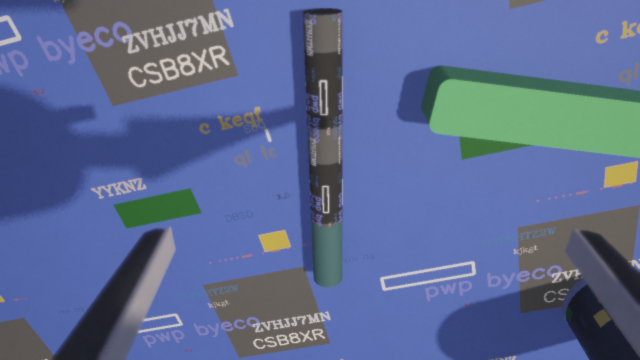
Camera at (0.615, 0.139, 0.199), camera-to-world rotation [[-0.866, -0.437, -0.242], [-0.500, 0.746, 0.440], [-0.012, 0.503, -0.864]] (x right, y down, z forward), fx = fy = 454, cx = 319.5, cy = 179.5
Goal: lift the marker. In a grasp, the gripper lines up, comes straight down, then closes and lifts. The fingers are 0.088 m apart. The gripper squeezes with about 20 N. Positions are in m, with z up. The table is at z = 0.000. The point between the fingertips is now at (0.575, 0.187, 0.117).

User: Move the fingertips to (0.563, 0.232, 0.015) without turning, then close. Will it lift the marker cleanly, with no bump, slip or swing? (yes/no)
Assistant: no
